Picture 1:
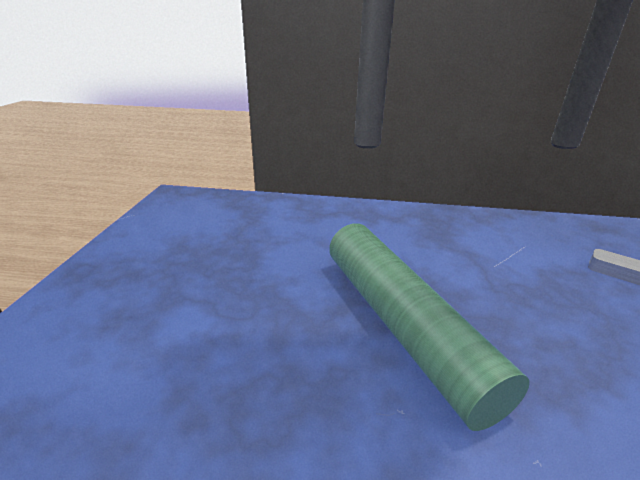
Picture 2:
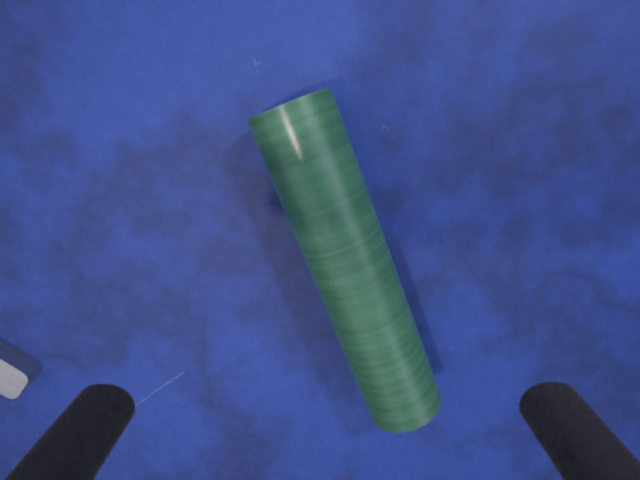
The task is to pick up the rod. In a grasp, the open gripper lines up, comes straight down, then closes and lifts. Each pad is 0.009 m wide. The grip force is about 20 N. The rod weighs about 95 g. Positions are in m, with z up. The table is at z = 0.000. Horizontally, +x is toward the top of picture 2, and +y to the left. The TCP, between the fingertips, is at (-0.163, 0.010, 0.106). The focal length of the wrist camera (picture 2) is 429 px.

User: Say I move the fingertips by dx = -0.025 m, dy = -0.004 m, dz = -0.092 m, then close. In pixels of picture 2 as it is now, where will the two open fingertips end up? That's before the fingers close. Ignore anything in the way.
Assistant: (247, 307) and (420, 306)

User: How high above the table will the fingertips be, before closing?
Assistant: 0.014 m

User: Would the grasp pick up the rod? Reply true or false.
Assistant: true

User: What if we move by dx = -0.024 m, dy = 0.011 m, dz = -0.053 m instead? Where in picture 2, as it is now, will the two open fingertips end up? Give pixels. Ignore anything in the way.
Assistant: (181, 356) and (401, 355)
